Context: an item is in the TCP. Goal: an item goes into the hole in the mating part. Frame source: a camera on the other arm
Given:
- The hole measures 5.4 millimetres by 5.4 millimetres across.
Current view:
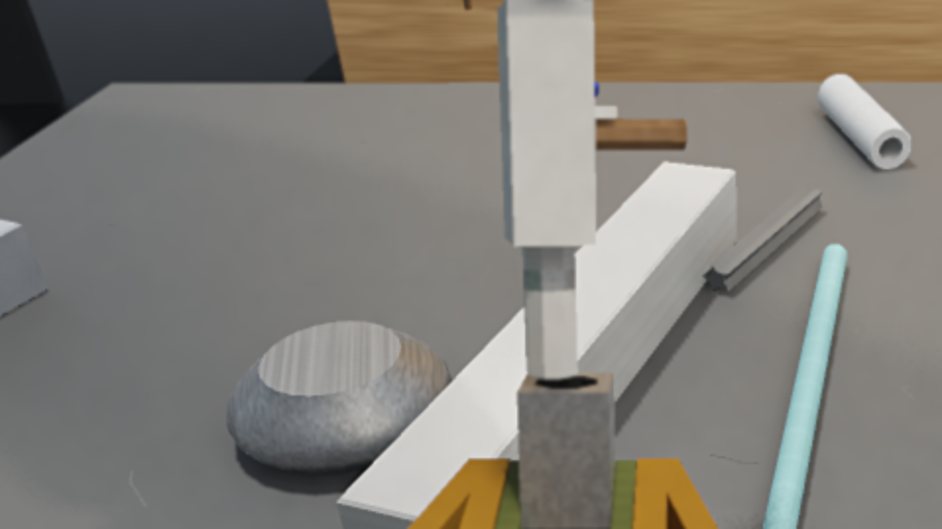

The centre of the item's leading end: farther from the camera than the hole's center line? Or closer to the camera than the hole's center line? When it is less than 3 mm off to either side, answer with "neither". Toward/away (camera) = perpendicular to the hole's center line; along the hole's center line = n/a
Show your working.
Tip at (551, 373), hole at (566, 381)
Gap along the axis ≈ 1.1 mm
Pushed straight in, it lands at (552, 384)
Its miss has a component of 2.3 px closer to the camera
Scale that way ≈ 2.35 px/mm
Offset = 2.3 / 2.35 = 1.0 mm
Final answer: neither
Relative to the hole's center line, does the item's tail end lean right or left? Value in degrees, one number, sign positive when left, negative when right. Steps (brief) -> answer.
Tip at (551, 373)
30 mm back along its center line: (544, 43)
If it were straight, that would be at (541, 42)
The difference has a component of 2.5 px right
At about 11.32 px/mm, that's 2.5 / 11.32 = 0.2 mm
Its tail end leans asin(0.2 / 30) = 0° that way
Final answer: 0
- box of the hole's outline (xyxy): [537, 375, 595, 388]
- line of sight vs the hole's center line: 77°
